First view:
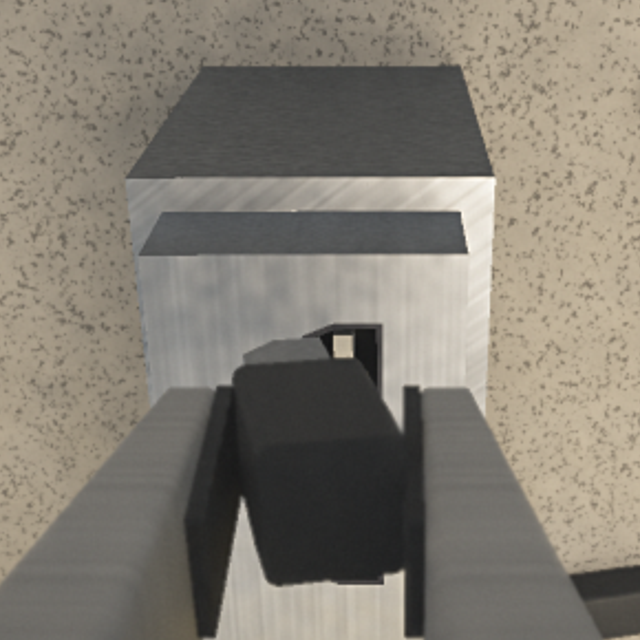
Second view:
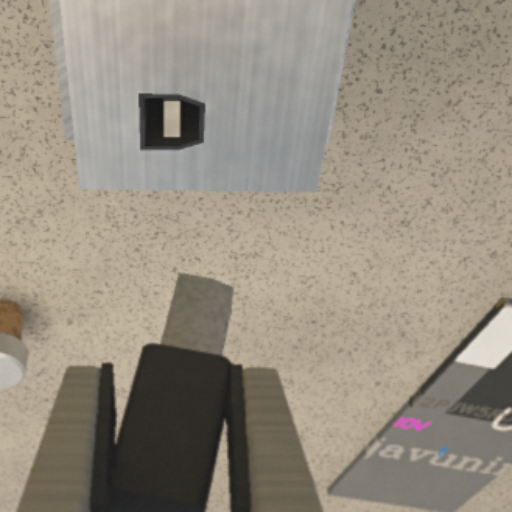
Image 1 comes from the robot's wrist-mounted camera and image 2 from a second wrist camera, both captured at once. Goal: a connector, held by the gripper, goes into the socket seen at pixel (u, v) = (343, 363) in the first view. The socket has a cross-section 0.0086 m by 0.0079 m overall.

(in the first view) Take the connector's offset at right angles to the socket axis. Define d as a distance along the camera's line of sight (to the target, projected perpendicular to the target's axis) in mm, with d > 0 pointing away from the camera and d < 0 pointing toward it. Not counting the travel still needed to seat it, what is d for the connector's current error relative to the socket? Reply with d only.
-8.3

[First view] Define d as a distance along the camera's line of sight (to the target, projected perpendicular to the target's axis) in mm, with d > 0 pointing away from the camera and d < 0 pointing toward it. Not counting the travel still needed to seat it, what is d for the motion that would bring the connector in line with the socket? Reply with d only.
8.3

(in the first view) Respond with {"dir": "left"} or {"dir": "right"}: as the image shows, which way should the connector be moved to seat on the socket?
{"dir": "right"}

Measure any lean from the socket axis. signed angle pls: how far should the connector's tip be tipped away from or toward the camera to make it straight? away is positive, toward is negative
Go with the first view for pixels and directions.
-7°

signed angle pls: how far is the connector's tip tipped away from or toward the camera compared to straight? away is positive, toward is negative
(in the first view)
+7°

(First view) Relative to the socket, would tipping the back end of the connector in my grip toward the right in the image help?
No

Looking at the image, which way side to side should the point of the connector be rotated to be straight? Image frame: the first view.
Right
